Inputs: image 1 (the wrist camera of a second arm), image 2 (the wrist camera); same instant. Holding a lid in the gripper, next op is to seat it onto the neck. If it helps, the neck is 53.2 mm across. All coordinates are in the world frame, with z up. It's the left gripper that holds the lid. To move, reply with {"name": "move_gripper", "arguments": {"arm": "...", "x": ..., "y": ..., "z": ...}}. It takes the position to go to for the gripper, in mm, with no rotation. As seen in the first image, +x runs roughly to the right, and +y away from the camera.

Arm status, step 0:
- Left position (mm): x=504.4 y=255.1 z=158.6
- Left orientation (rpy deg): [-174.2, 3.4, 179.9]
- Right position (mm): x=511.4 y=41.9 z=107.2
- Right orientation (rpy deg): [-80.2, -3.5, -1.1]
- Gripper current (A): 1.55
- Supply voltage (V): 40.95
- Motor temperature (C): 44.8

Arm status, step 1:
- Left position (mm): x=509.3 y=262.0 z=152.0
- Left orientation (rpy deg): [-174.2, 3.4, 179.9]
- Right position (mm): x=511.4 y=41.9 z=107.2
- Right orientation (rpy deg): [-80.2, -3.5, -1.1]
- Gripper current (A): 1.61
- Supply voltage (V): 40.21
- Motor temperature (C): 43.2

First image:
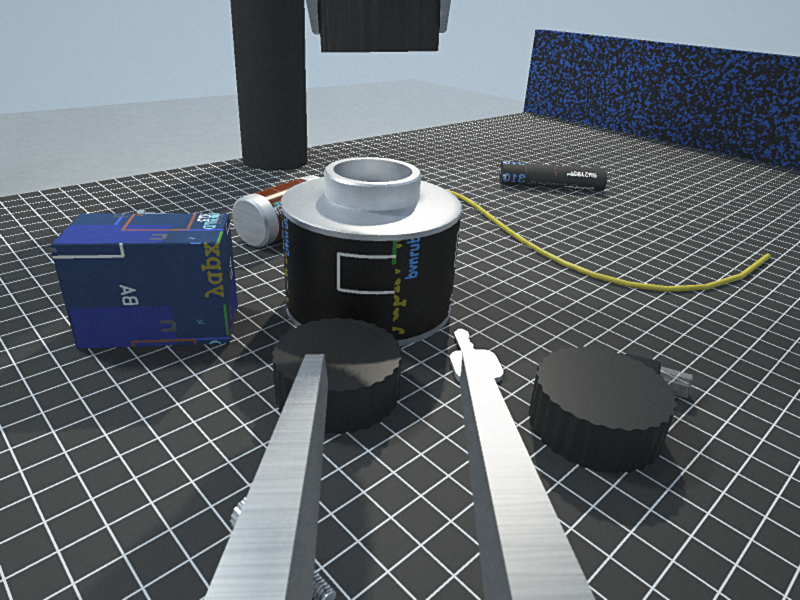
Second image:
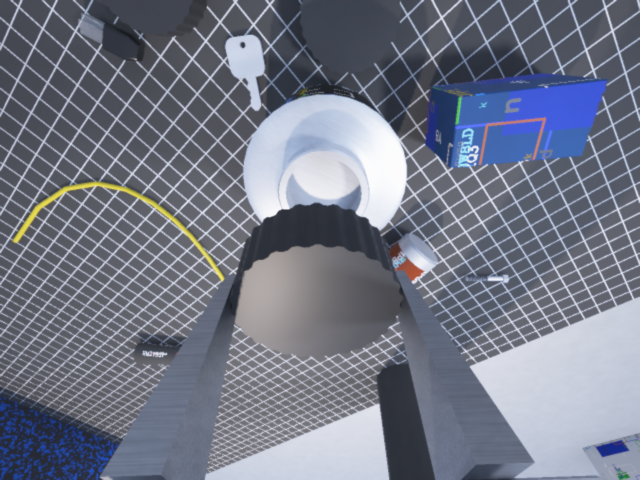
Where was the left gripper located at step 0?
x=504.4 y=255.1 z=158.6
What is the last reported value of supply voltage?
40.21 V
